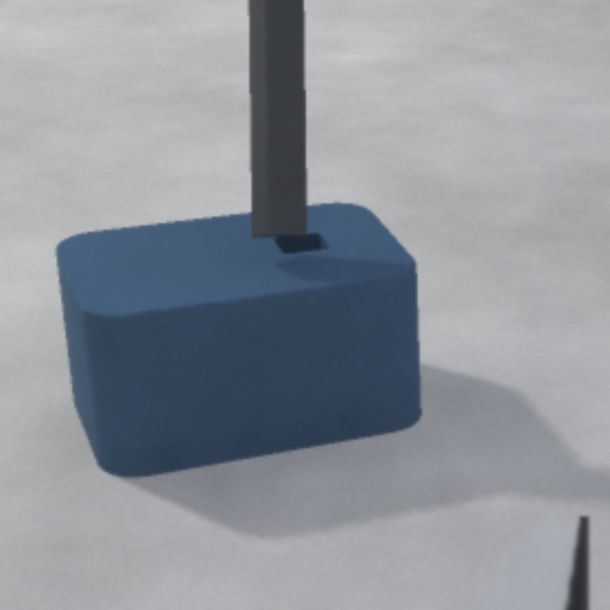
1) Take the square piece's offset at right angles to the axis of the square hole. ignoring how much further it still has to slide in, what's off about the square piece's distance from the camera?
it's too close
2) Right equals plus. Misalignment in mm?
-4 mm
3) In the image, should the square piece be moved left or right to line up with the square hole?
Right
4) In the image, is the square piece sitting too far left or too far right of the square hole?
Left
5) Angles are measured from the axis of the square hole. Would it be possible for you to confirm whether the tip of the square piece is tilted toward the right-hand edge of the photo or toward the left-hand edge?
It is tilted toward the left-hand edge.
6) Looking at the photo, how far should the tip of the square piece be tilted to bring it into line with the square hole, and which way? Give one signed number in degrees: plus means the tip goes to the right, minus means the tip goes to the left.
3°
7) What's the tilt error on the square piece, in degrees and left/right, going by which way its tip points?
3° left
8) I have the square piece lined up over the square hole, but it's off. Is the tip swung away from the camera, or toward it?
Toward the camera.
